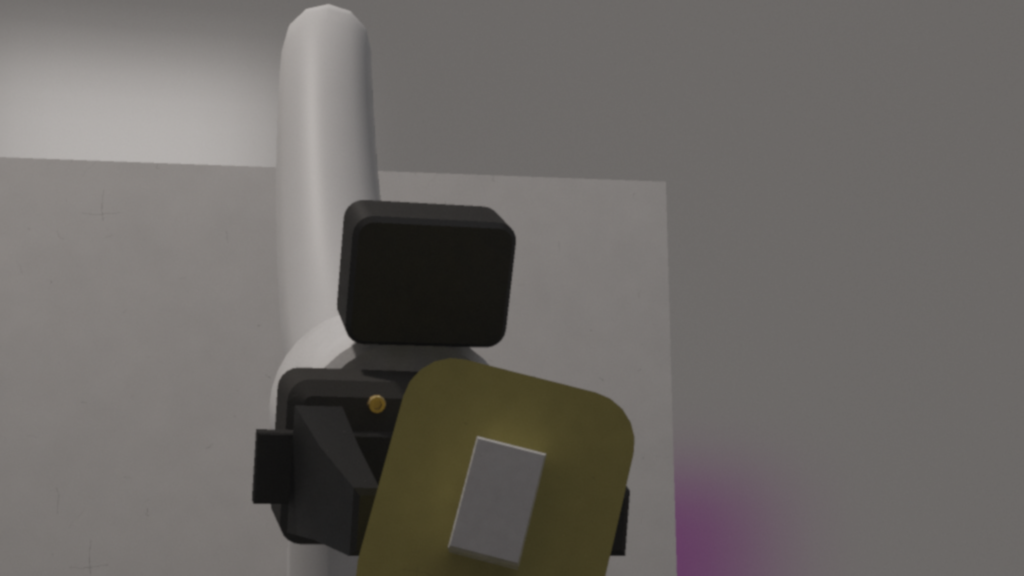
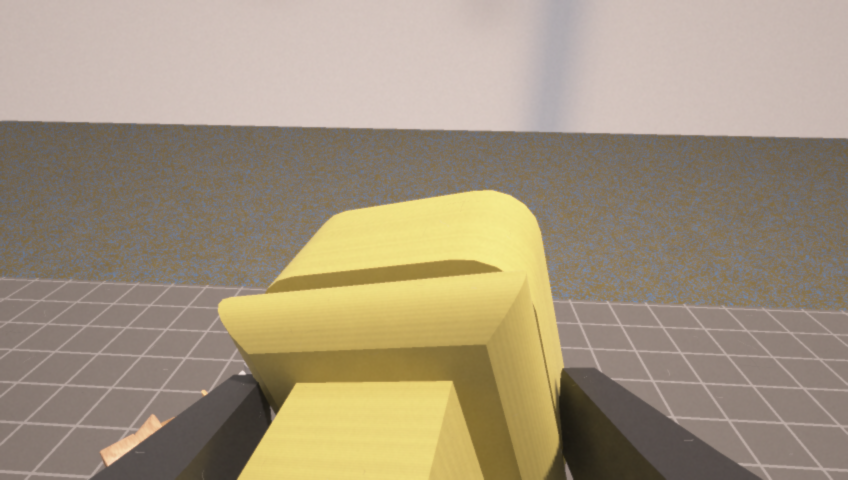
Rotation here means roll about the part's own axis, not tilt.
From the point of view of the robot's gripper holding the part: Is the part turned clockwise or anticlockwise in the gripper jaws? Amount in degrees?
15.4° anticlockwise
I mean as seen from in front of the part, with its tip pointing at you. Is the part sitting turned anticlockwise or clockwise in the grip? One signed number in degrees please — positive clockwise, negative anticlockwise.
15.4
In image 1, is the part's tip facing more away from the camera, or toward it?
toward
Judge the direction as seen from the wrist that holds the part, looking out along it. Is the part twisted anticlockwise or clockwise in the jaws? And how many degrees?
15.4° anticlockwise
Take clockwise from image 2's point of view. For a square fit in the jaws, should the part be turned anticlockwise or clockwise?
clockwise
